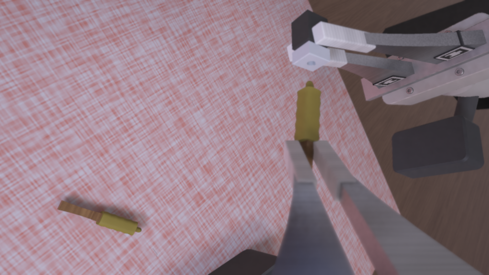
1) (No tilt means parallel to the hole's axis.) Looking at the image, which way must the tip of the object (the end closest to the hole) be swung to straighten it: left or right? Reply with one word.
left
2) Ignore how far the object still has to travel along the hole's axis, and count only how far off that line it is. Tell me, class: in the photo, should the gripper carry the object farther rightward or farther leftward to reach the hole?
It should carry it farther rightward.
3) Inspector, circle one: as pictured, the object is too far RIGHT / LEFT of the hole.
Left
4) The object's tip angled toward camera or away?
away
